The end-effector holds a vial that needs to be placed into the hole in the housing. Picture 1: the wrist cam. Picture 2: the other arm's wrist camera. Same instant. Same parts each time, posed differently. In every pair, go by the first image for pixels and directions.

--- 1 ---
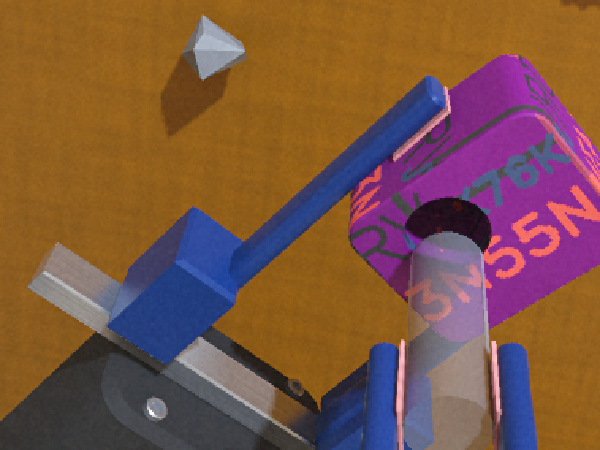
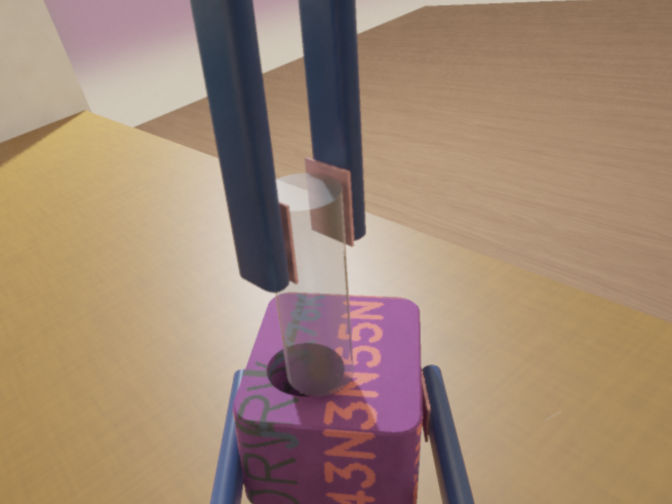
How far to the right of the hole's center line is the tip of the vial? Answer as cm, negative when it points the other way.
-0.1

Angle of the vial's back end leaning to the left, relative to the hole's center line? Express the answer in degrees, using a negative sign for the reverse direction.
+3

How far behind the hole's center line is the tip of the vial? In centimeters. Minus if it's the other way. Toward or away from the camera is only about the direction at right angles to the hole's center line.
+0.4
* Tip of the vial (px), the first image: [447, 259]
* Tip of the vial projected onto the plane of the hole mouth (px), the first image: [446, 255]
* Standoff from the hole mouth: 0.1 cm

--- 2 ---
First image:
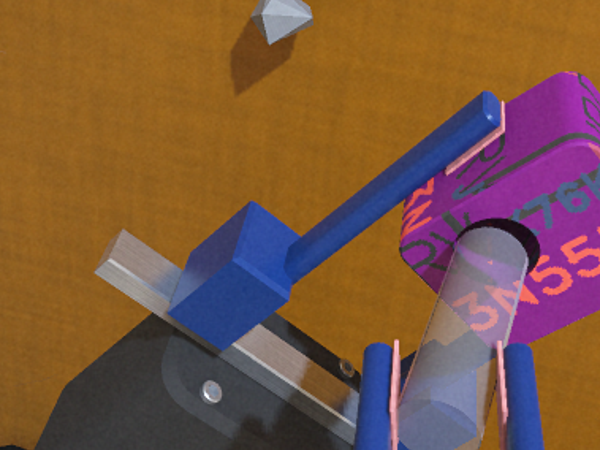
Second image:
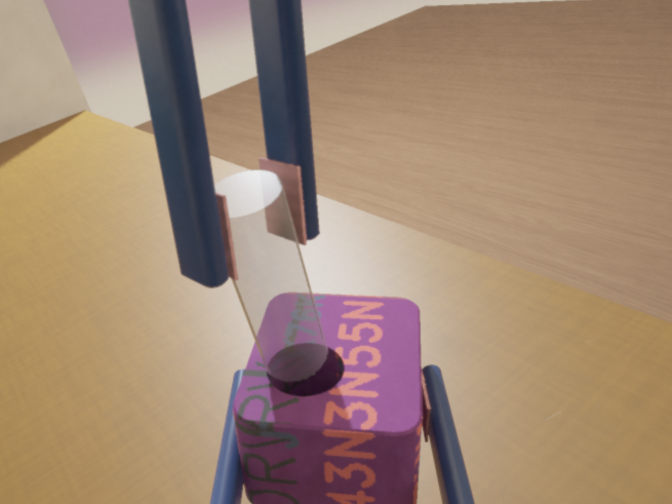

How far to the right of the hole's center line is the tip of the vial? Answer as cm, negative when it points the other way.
-0.1

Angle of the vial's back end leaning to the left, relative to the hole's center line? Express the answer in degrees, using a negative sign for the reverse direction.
+12

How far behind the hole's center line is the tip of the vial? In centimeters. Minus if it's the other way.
-0.2
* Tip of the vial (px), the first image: [492, 253]
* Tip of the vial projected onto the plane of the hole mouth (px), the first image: [492, 245]
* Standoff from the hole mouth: 0.2 cm

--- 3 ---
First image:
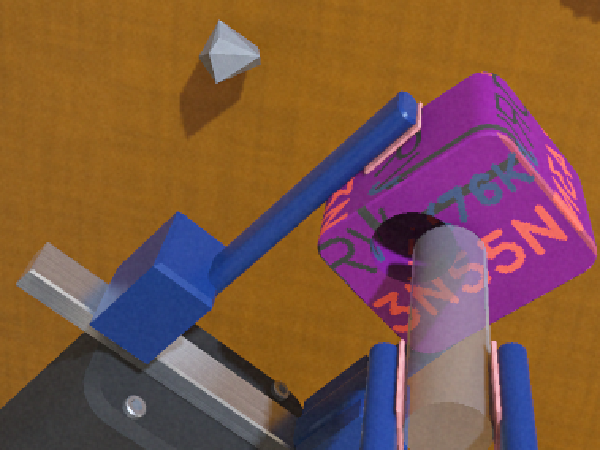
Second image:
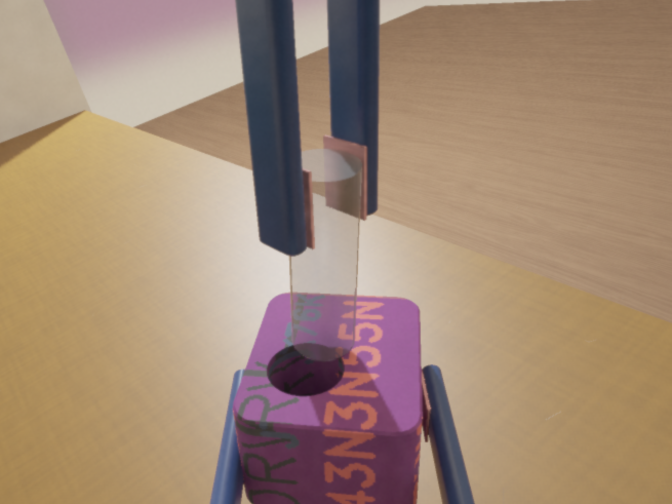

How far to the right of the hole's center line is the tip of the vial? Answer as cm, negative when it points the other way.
+0.6

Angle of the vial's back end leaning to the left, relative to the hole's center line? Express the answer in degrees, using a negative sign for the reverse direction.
+1

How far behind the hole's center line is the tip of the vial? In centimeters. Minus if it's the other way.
-0.1
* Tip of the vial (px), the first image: [449, 251]
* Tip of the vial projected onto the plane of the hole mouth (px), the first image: [449, 243]
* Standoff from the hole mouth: 0.2 cm
